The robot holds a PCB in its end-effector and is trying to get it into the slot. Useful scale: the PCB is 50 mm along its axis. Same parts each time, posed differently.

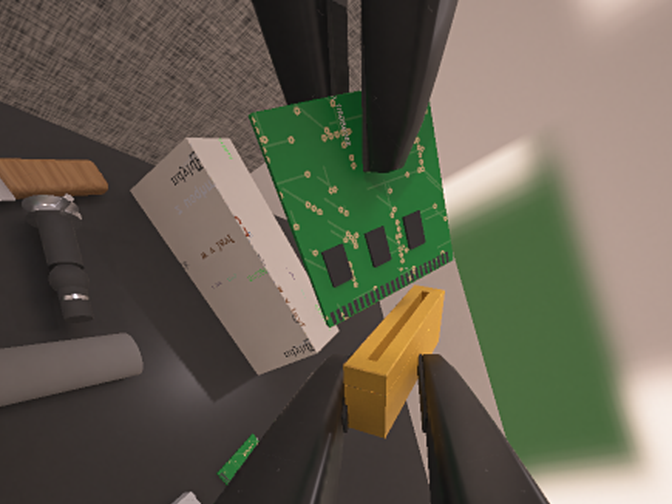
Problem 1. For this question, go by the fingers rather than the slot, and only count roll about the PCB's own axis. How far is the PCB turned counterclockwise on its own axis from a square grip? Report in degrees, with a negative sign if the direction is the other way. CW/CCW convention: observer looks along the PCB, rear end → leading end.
-28
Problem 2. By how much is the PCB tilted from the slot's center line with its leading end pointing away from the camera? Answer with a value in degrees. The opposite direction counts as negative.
-2
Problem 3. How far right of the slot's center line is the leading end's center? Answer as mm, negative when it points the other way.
-2.6
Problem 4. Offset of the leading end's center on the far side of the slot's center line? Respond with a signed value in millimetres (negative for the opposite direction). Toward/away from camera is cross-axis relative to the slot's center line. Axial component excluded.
-4.1
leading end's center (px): [396, 290]

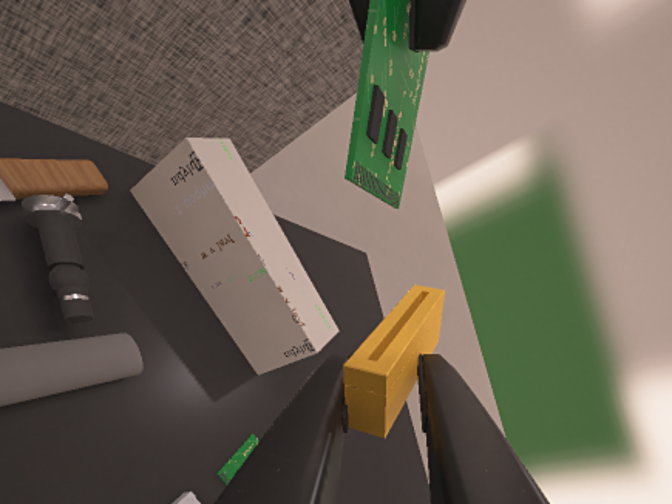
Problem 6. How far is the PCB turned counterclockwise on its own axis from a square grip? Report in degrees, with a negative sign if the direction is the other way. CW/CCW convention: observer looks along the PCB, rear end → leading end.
1
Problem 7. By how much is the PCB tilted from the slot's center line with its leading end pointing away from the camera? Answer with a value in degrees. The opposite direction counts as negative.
-16
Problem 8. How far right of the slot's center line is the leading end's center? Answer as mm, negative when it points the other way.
-8.9
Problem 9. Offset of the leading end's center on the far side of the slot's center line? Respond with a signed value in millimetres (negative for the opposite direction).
2.9
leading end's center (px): [377, 197]

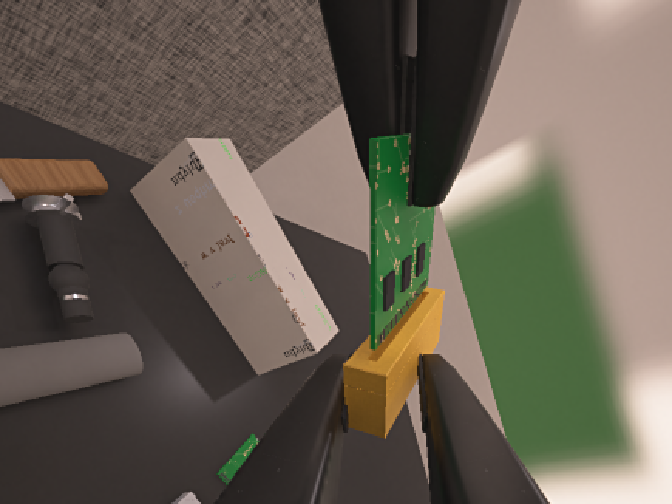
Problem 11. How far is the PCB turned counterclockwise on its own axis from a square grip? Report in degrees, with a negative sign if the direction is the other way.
0
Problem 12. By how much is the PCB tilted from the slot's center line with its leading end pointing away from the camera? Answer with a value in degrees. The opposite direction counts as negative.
0
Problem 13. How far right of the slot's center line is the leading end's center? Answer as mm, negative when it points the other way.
0.0
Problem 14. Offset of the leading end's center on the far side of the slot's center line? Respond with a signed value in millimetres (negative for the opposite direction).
0.0
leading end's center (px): [403, 312]
